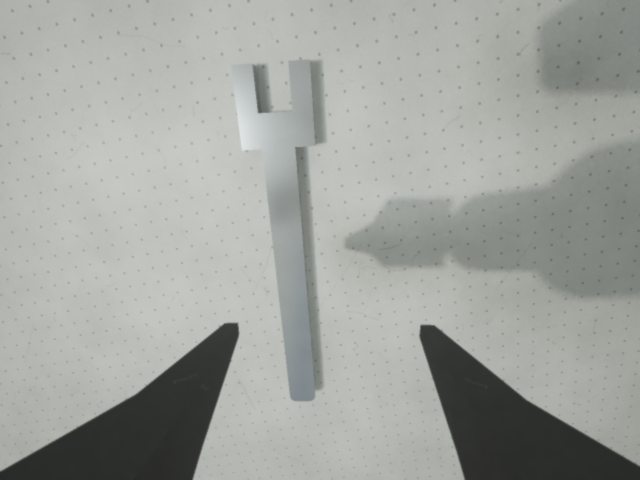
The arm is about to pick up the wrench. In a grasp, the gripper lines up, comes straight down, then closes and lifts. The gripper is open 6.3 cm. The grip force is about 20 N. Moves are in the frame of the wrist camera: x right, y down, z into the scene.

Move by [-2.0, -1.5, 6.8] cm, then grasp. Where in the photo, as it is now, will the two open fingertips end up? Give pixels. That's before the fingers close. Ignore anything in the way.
[232, 268] and [346, 269]

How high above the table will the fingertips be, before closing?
0.5 cm

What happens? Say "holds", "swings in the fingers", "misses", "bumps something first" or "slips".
holds

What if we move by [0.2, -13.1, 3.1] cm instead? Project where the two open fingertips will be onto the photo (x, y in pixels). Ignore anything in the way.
[261, 13] and [404, 11]

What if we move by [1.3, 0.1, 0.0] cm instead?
[275, 330] and [456, 332]

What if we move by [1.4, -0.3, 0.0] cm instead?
[280, 320] and [461, 322]

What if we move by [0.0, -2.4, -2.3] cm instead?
[218, 264] and [444, 265]

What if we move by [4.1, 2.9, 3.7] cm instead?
[347, 370] and [485, 372]

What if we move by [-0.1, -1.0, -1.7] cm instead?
[223, 308] and [434, 309]

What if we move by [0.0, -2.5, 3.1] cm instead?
[255, 252] and [398, 253]
